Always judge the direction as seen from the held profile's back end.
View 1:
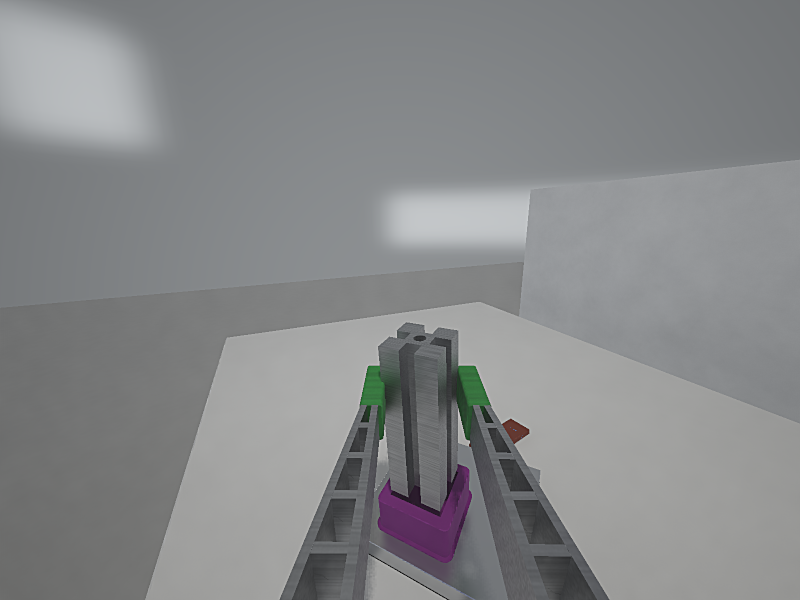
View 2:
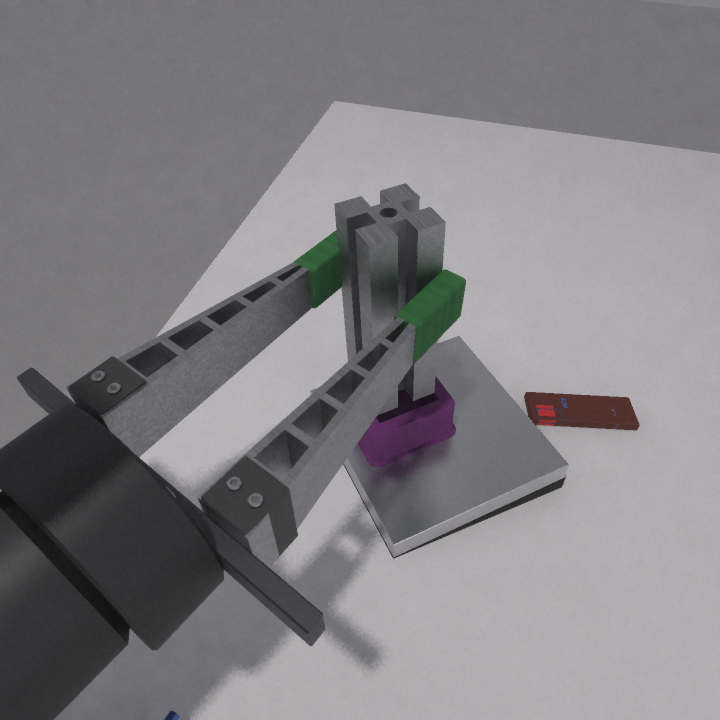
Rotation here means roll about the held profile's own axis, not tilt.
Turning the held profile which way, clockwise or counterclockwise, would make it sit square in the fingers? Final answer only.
counterclockwise
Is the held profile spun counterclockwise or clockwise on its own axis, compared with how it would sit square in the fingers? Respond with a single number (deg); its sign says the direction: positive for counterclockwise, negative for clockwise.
-26.7
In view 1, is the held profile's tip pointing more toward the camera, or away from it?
away
